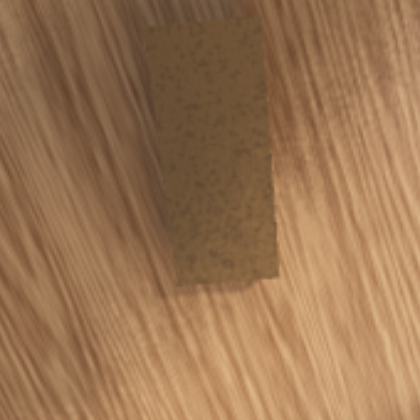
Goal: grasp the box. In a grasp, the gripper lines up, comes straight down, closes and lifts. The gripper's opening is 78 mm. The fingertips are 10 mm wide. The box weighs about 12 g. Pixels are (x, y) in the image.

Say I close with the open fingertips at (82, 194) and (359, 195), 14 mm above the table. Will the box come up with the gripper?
Yes
